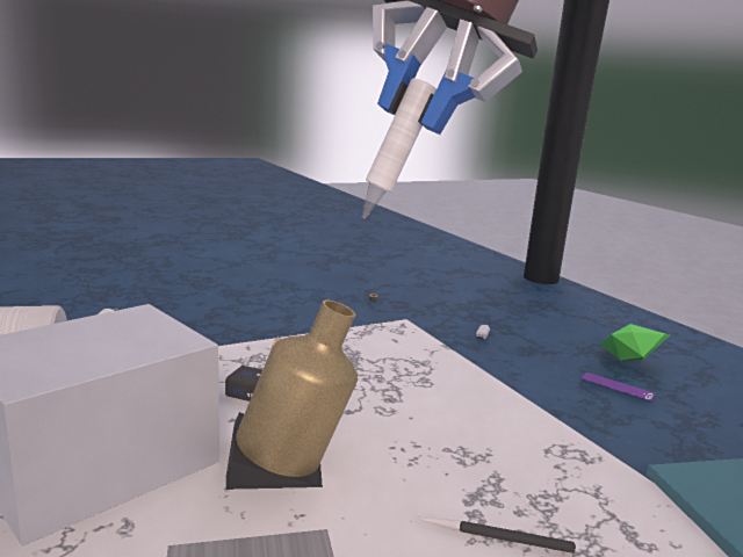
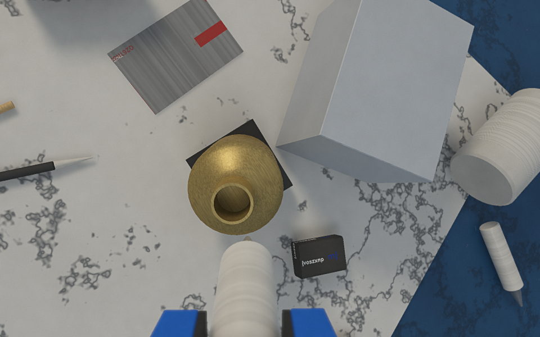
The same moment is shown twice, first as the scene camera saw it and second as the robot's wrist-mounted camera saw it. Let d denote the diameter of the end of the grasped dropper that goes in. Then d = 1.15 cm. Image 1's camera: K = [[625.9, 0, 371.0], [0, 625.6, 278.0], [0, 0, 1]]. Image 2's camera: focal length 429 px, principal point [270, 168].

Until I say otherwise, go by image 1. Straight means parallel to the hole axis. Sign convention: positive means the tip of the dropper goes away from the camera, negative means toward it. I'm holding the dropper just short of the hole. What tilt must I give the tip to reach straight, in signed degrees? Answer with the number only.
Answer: 6
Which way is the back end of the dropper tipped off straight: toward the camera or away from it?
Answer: The back end is tipped away from the camera.
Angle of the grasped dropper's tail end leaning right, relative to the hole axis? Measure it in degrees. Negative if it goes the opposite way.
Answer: 2
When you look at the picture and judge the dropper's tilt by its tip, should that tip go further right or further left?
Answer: The tip should go further right.
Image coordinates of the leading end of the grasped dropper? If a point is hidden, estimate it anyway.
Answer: [363, 218]
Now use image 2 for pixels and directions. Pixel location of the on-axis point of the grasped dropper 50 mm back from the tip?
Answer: [245, 313]
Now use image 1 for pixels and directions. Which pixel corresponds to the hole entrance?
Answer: [339, 308]
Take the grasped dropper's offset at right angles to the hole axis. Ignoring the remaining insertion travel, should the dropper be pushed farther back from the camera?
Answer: No.
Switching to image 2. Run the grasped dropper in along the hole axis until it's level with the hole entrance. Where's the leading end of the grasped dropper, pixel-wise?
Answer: [249, 205]
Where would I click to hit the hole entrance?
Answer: [232, 203]
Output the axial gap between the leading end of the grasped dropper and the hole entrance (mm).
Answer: 57 mm
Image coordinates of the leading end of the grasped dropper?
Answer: [247, 238]
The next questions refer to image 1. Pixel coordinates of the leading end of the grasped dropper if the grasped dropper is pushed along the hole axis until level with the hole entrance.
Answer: [327, 301]
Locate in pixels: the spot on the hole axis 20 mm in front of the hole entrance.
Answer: [351, 279]
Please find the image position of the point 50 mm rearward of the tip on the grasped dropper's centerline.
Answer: [398, 141]
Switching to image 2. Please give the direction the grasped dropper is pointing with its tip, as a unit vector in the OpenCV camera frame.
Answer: [-0.04, -0.24, 0.97]
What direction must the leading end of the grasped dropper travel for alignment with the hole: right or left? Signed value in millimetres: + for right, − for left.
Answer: -9
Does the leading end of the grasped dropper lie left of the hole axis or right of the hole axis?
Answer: Right
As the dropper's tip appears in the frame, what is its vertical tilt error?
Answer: Tip tilted up
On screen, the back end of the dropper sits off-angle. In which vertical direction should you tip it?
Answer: Up
